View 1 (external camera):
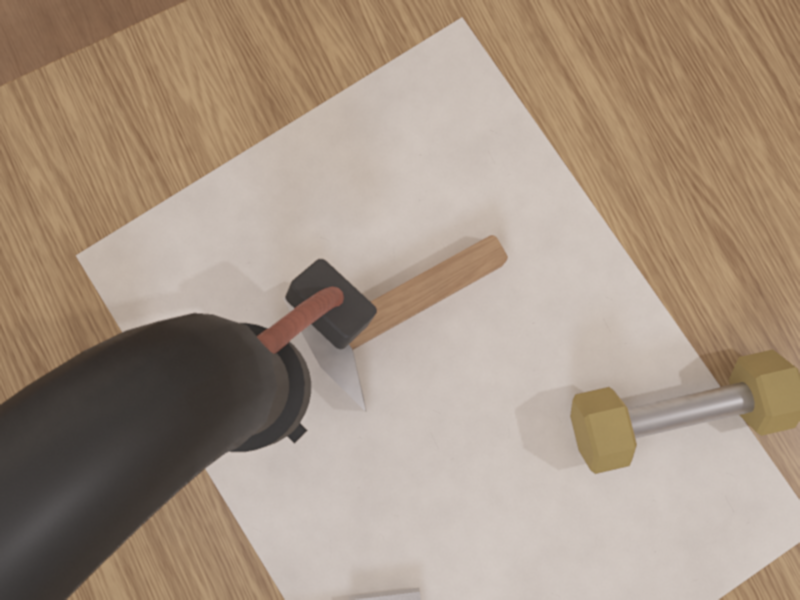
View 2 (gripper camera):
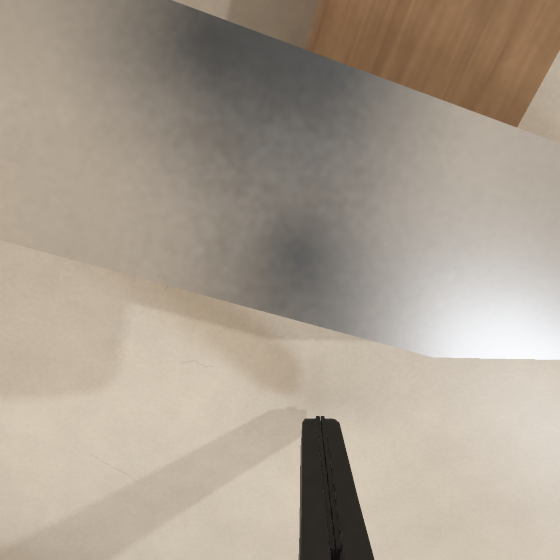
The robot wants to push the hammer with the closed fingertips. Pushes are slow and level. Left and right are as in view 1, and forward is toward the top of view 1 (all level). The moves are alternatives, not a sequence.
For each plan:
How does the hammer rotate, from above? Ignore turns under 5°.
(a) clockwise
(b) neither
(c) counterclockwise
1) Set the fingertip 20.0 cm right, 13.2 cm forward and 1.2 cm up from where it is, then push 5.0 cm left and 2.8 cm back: b
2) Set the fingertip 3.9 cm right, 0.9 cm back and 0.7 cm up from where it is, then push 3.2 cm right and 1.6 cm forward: c
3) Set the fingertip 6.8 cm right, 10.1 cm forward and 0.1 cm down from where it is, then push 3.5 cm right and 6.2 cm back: a
